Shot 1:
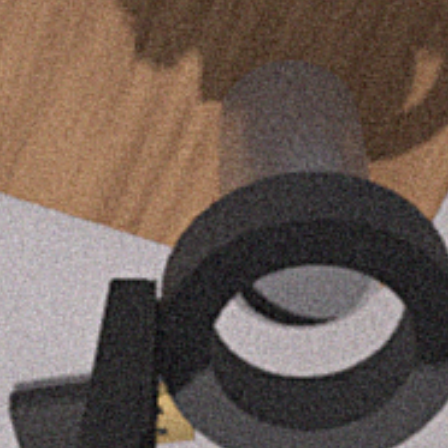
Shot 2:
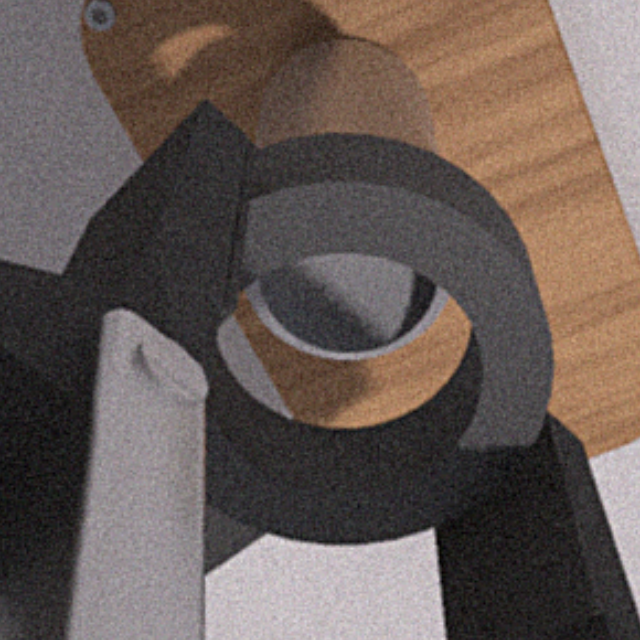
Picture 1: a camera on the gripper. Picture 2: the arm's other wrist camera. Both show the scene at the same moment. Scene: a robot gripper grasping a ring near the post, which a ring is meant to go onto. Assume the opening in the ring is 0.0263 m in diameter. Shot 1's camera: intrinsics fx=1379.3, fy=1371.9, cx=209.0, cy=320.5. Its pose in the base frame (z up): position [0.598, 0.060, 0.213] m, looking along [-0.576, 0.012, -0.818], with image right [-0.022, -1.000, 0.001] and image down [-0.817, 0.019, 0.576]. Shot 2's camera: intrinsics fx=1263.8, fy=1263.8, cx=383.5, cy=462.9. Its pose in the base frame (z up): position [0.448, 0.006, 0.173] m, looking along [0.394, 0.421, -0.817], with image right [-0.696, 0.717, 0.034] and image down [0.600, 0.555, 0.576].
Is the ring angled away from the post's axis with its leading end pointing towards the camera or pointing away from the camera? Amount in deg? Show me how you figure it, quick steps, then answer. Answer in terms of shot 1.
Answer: If it were straight, the ring would be seen about 34° from end-on
It's seen about 35° from end-on
Its tail end leans 35 - 34 = 1° away from the camera, so its leading end points towards the camera
Answer: Towards, 1°
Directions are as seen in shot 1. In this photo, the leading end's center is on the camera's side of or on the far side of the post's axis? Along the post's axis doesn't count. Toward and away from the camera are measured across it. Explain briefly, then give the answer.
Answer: Shot 1: leading end at (307, 298), post at (303, 270)
Shot 2: leading end at (343, 320), post at (349, 274)
Let g be the gap along the axis, d the offset away from shot 1's camera, and s the offset to the right in shot 1
s ≈ 0.1 mm
In shot 1 it looks 3.9 mm out along the axis: 0.55 g + 0.84 d = 3.9
In shot 2 it looks 4.6 mm out along the axis: 0.45 g - 0.7 d - 0.56 s = 4.6
Solving: g = 8.7 mm, d = -1.1 mm
Answer: Camera's side
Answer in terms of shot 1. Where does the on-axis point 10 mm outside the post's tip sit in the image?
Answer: (307, 310)
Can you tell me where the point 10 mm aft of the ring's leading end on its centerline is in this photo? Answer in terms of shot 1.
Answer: (312, 342)
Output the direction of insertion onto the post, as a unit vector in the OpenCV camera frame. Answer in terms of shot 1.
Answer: [0.00, -0.58, 0.82]
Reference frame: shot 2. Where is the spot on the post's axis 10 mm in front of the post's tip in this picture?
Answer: (350, 319)
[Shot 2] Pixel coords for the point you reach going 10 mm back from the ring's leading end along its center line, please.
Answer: (344, 370)
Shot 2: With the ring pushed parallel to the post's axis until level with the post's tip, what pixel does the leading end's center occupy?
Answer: (342, 281)
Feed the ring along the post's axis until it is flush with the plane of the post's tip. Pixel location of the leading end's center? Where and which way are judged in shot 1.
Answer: (303, 264)
